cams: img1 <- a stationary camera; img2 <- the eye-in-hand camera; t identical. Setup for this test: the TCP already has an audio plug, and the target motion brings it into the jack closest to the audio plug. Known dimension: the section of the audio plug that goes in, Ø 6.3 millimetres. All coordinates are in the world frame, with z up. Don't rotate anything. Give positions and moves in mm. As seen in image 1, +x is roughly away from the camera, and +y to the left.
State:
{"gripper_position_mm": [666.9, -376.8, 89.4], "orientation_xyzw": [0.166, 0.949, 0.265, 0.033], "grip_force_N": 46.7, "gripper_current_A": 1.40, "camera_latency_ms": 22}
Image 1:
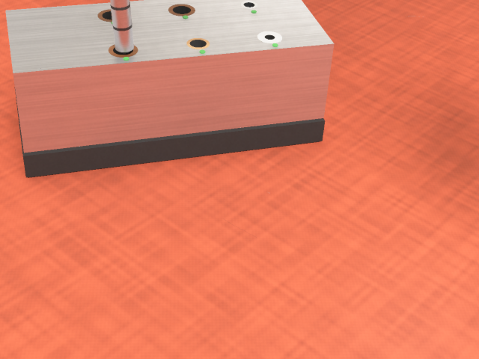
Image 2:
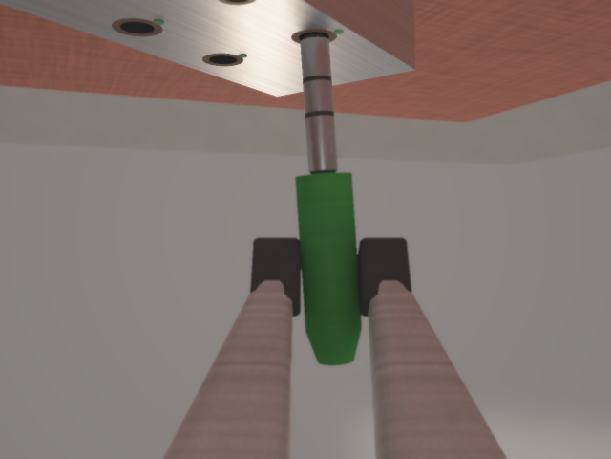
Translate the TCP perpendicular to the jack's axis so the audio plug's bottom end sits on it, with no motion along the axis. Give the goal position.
[667.2, -376.2, 89.4]
